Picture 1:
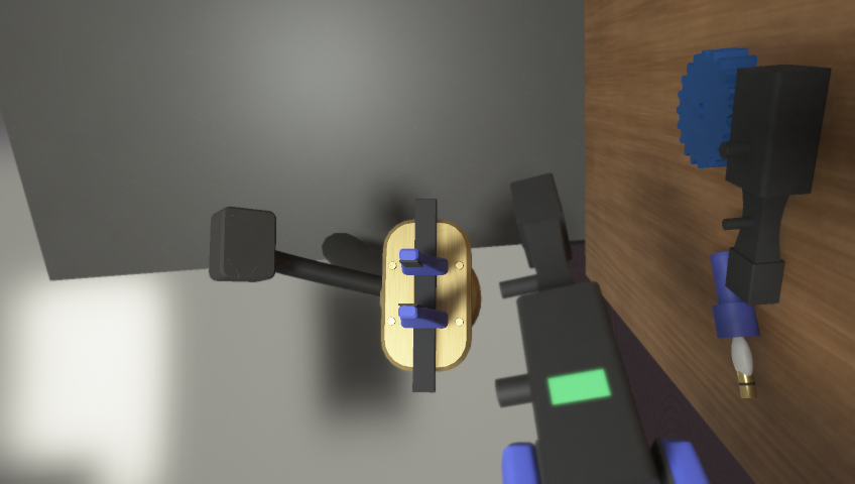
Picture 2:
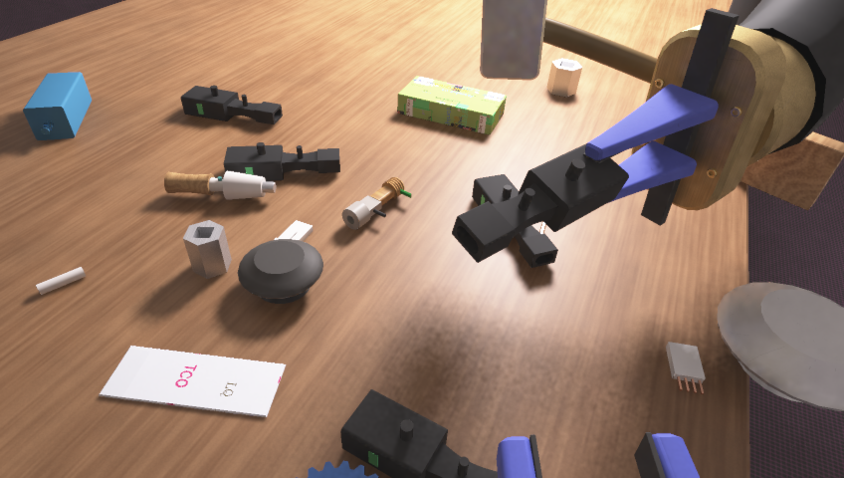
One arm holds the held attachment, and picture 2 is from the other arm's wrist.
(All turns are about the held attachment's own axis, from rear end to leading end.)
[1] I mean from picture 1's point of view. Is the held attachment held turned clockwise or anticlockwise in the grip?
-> Anticlockwise
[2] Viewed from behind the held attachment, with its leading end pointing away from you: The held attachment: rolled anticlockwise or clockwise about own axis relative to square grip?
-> Anticlockwise
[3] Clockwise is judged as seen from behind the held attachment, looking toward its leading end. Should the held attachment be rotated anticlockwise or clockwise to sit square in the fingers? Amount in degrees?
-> 16.0 degrees clockwise
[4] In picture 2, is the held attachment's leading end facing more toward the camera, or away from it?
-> Toward
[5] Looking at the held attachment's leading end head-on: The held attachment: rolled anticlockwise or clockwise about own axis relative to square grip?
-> Clockwise
